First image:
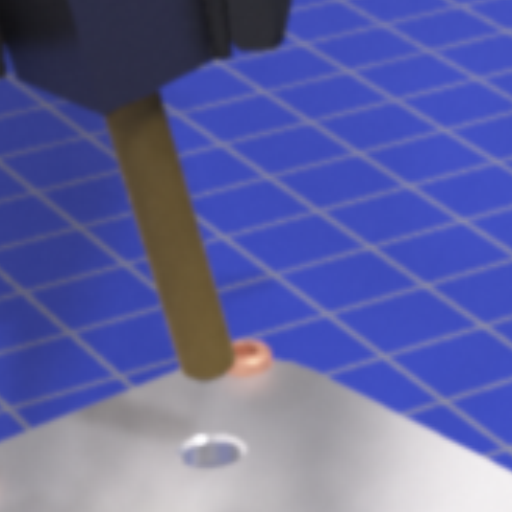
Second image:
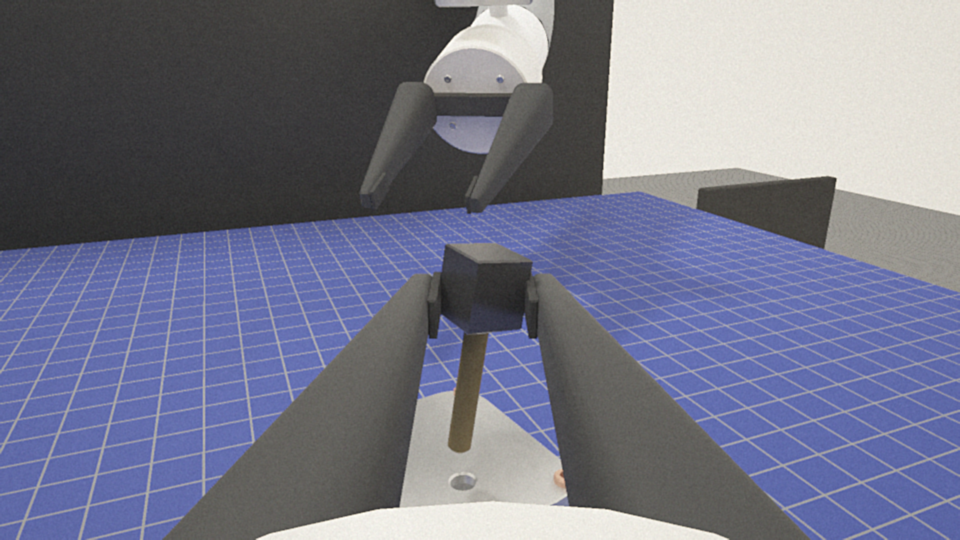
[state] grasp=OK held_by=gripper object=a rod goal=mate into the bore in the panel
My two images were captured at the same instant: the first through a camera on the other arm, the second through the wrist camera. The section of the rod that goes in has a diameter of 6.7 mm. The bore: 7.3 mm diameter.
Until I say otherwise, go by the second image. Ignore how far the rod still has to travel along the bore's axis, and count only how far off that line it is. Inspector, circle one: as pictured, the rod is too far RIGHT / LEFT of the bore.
Left
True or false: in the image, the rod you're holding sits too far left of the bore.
True
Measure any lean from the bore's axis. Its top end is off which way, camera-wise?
Away from the camera.
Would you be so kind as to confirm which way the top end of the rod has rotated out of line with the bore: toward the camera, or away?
Away
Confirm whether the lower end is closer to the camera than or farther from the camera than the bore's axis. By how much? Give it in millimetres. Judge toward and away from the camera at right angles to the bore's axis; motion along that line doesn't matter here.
0.2 mm farther
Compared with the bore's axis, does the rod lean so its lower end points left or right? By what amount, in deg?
8° left
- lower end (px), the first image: (210, 370)
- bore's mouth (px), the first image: (211, 451)
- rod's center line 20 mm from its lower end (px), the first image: (166, 219)
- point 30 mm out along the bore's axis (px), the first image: (181, 217)
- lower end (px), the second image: (458, 448)
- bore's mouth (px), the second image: (463, 481)
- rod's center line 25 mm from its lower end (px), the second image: (471, 366)
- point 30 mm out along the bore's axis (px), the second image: (462, 387)
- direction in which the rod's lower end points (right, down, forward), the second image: [-0.14, 0.95, 0.27]
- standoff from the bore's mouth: 10.7 mm
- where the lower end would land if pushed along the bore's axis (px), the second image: (459, 480)
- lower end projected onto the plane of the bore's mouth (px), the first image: (220, 450)
